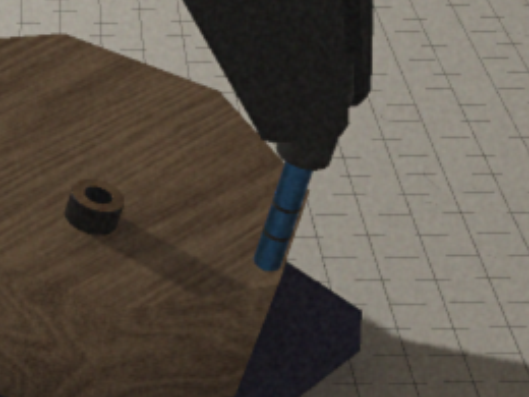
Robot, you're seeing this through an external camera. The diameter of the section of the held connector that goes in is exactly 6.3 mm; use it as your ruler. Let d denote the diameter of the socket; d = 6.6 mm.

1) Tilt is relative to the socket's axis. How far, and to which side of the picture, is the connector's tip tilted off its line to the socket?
2° to the right
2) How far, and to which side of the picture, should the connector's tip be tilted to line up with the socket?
2° to the left
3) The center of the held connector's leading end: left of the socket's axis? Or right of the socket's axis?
right
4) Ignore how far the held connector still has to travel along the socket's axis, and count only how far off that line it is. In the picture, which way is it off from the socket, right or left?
right
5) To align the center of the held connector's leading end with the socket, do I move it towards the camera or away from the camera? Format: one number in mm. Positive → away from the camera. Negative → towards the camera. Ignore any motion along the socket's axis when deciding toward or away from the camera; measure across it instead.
6
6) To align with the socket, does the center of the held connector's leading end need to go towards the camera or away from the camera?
away
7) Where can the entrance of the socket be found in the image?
(98, 195)
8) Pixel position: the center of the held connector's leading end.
(265, 265)
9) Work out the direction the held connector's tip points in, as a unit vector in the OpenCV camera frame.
[-0.23, 0.82, 0.53]
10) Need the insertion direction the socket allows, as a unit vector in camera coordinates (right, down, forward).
[-0.27, 0.80, 0.54]
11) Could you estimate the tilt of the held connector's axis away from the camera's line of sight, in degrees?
56 deg
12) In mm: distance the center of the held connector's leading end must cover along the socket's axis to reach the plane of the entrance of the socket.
1 mm
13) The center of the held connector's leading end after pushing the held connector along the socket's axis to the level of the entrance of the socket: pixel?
(264, 269)
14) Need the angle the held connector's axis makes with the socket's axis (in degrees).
2 deg
